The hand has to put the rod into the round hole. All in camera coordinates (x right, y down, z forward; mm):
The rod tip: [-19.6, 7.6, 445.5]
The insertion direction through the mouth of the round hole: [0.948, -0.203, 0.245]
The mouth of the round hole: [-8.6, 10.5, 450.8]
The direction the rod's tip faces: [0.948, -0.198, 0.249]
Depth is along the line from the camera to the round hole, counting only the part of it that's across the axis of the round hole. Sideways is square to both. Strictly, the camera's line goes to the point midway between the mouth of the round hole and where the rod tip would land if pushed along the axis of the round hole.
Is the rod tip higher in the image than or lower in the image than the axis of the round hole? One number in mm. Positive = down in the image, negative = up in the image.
-5.1

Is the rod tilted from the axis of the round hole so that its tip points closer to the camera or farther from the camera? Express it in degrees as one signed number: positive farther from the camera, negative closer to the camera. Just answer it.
0

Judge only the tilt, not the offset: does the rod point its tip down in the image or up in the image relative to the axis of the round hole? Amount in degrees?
0 degrees

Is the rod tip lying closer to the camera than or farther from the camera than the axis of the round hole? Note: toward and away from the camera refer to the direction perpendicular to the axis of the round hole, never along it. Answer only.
Closer
